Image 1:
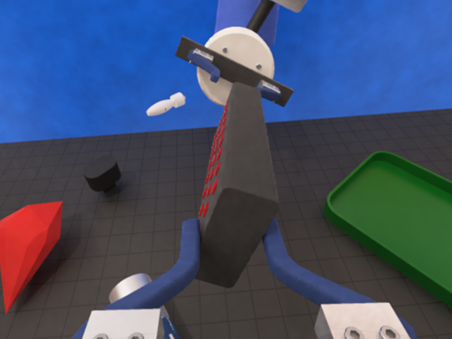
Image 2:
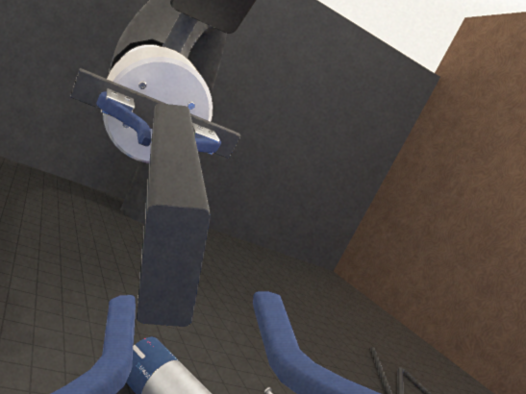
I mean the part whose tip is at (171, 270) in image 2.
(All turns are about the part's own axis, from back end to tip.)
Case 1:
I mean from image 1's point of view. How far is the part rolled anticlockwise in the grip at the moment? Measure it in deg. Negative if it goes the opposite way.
-18

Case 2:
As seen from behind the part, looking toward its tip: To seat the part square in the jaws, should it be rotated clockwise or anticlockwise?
anticlockwise

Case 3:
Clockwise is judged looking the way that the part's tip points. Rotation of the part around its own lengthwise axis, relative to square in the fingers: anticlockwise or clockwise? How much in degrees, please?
18° clockwise

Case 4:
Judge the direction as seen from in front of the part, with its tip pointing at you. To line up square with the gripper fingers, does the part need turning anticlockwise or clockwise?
clockwise
